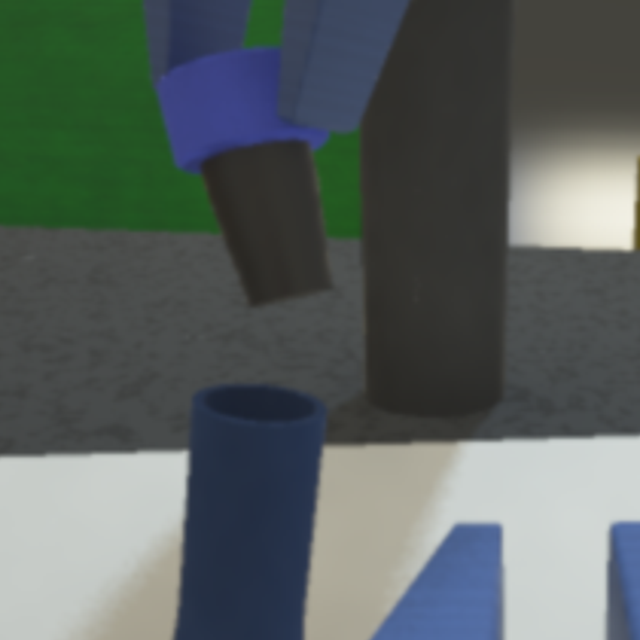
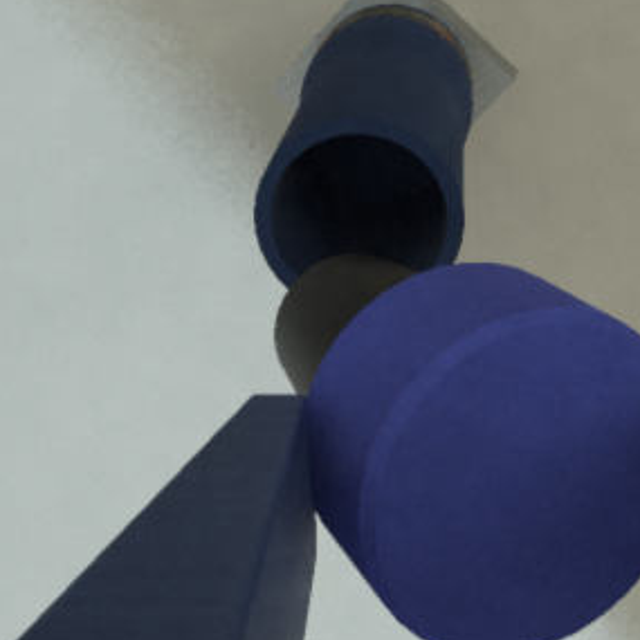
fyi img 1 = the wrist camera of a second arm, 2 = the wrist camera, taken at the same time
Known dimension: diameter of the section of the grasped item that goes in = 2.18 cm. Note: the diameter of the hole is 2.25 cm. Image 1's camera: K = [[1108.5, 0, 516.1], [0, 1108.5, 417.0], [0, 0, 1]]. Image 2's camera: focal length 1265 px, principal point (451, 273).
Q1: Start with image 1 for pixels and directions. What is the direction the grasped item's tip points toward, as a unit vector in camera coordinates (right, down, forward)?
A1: [0.23, 0.97, 0.10]
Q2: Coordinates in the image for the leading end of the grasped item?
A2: (291, 298)
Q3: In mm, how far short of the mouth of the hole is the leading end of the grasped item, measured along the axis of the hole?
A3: 21 mm
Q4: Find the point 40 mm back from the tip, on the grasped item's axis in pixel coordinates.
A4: (241, 99)
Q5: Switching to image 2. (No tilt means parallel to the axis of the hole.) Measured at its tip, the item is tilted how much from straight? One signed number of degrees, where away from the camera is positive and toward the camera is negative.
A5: +9.7°
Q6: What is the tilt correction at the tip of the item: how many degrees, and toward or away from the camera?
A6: 9.7° toward the camera
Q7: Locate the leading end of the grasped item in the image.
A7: (348, 327)
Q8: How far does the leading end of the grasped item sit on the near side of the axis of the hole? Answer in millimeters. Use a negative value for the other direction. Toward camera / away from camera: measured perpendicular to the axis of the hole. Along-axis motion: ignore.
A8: -6
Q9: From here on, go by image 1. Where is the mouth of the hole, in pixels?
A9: (260, 403)
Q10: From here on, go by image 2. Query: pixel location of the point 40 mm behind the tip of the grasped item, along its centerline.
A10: (508, 465)
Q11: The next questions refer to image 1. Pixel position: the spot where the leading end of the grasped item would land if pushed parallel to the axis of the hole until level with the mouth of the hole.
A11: (281, 399)
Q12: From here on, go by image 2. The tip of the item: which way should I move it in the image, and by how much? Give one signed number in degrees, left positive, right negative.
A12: -23.0°
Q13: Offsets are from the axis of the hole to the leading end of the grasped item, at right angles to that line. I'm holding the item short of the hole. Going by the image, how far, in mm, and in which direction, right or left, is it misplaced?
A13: 2 mm, right
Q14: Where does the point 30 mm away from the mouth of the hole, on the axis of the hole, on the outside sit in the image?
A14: (338, 307)
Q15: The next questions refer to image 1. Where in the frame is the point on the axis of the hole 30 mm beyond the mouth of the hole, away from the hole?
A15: (273, 257)
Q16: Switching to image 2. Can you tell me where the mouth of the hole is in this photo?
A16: (359, 220)
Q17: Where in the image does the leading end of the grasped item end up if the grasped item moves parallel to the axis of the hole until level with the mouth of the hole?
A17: (361, 263)
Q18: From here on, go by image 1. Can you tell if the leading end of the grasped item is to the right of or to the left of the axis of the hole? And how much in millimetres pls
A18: right, 4 mm
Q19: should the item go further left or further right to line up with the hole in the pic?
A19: further left
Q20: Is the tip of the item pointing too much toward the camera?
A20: Yes
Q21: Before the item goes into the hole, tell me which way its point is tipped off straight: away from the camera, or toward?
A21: Toward
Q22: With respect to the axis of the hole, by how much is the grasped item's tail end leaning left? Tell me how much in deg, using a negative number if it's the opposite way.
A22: 19.1
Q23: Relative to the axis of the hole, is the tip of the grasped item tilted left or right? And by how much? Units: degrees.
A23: right, 19.1°
